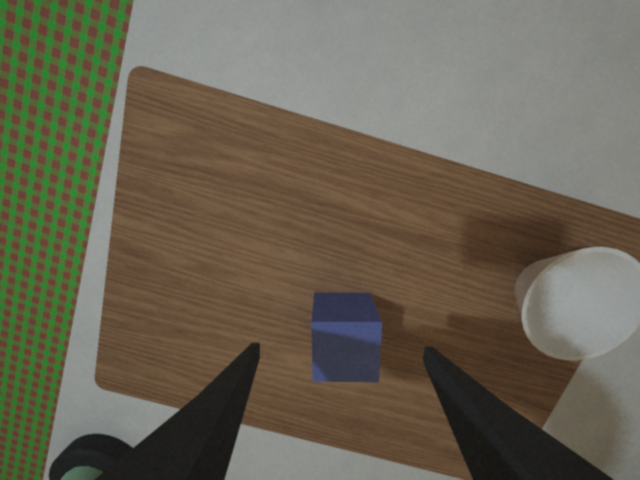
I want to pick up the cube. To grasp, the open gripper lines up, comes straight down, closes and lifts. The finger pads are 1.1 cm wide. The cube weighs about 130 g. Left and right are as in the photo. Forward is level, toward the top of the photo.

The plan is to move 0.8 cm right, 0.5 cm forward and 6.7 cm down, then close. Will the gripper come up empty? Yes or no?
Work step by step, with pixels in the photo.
Open fingertips: (287, 296) and (404, 298)
Their height above the table: 1.8 cm
Way in: clear.
The fingers overlap it by 3.4 cm from their tips.
Width at the pads: 5.2 cm
Once gripped, the pads press on it head-on.
Weight: about 130 g
Center of mass: (343, 333), 2.6 cm horizontally from the middle of where it's gripped
The pads can hold that.
Answer: No
